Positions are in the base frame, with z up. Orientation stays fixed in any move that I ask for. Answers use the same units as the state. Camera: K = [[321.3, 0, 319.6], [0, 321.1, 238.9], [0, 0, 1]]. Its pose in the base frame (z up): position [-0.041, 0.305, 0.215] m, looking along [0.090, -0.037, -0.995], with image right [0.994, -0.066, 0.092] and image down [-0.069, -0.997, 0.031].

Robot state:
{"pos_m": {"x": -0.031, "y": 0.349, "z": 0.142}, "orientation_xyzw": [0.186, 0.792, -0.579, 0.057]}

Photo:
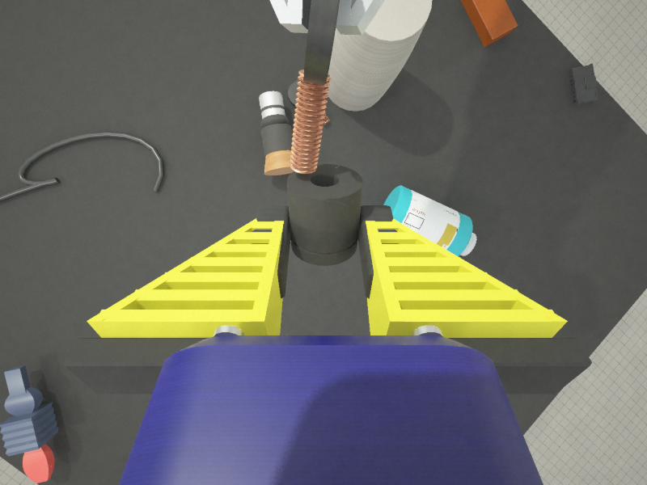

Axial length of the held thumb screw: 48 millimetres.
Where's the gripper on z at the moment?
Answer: 0.142

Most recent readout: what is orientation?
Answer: [0.186, 0.792, -0.579, 0.057]

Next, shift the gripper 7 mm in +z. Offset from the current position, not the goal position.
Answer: {"x": 0.000, "y": 0.000, "z": 0.007}
